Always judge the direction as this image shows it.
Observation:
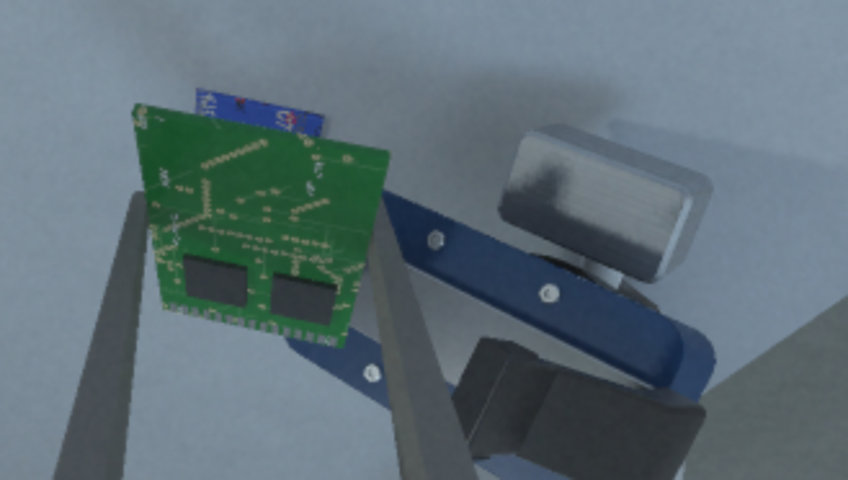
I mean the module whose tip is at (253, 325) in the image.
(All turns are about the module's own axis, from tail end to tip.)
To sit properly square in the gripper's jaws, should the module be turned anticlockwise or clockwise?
anticlockwise
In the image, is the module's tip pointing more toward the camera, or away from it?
away
